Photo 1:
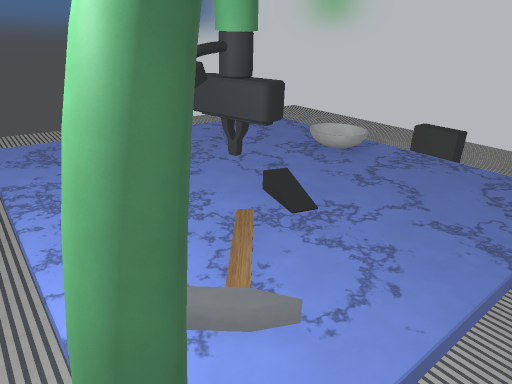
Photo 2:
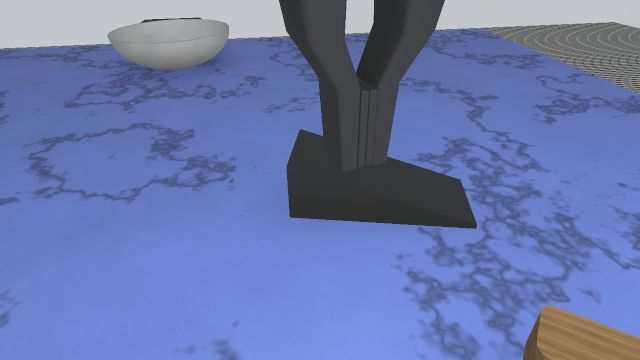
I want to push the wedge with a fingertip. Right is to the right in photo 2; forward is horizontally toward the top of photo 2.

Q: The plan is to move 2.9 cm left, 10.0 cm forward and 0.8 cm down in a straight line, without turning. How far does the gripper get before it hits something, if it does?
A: All the way
